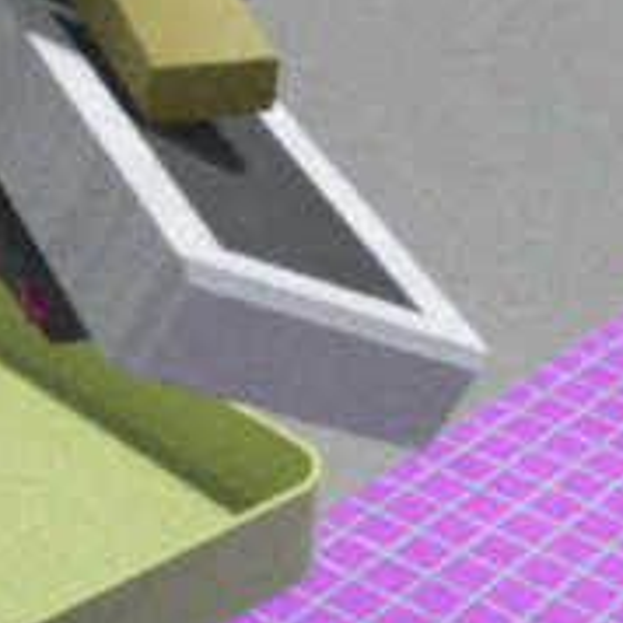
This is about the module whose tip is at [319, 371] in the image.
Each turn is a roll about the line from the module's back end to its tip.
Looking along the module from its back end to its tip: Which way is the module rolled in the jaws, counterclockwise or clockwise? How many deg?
27 degrees counterclockwise
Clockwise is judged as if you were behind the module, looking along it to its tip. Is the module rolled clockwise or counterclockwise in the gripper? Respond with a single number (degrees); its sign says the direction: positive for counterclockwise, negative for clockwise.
27
